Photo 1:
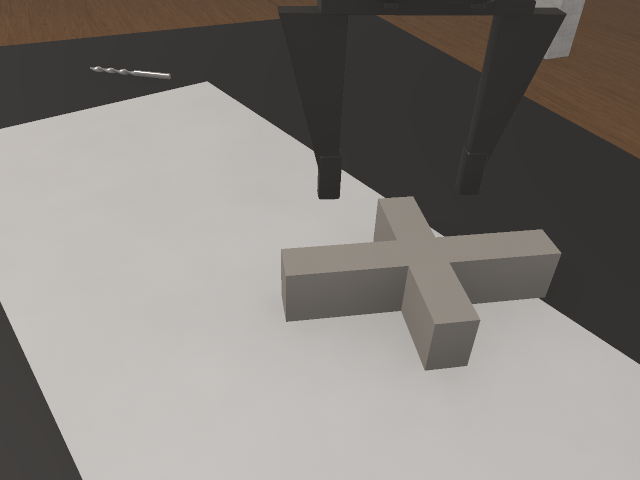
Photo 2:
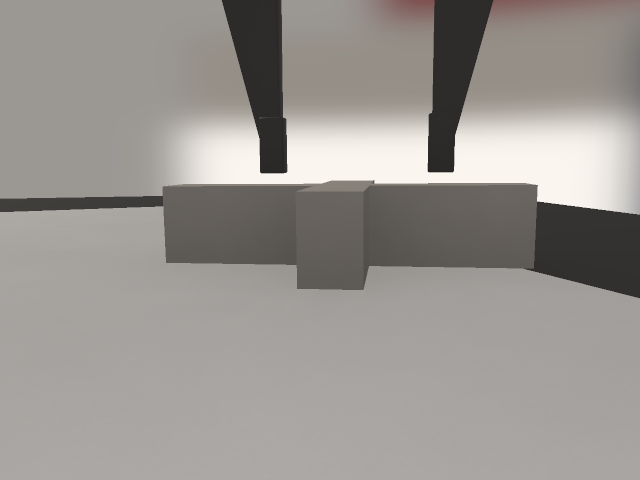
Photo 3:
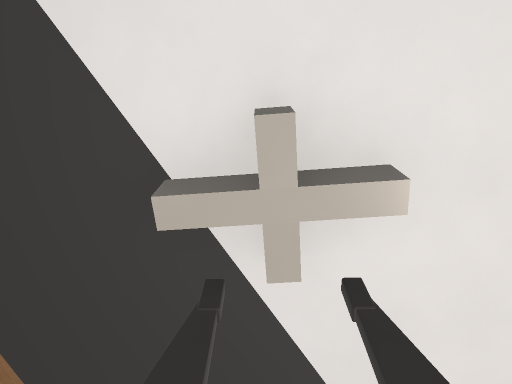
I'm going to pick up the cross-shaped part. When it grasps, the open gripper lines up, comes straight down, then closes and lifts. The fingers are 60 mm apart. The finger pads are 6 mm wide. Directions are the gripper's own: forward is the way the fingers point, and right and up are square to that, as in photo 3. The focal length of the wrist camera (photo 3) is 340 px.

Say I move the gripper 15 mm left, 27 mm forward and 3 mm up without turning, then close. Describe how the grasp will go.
It's held firmly, and lifts cleanly.
